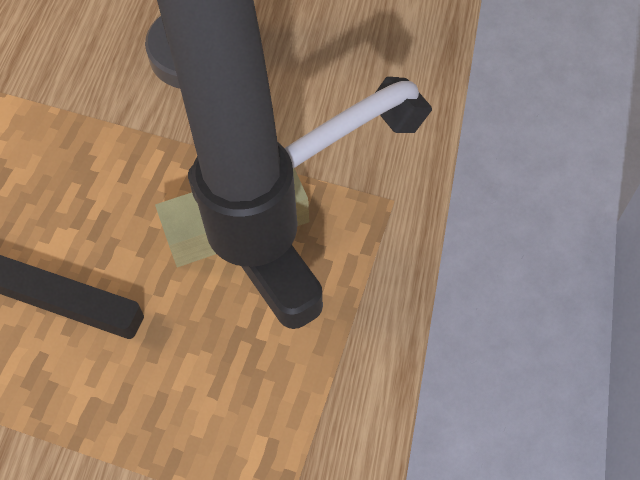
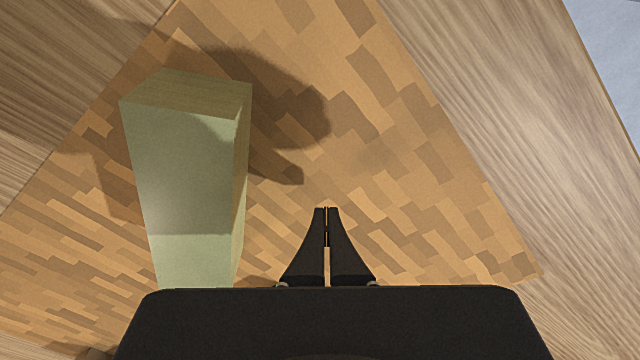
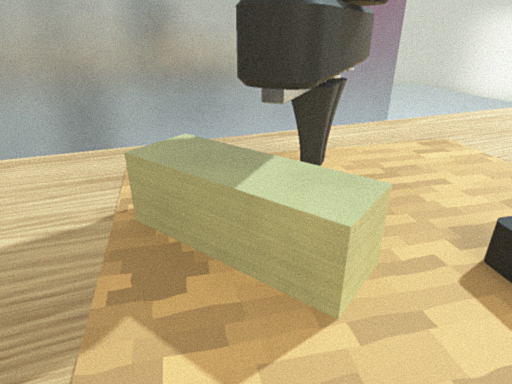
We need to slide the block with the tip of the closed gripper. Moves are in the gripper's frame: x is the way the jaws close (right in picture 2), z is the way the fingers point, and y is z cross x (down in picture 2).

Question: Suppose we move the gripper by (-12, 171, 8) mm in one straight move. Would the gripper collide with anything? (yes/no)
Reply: no

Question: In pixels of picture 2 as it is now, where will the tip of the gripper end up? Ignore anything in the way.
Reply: (315, 348)

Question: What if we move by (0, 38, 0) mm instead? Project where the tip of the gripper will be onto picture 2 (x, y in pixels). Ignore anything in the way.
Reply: (327, 260)

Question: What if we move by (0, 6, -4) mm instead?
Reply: (326, 227)

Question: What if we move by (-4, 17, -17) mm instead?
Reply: (319, 261)

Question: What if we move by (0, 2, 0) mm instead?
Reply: (326, 217)
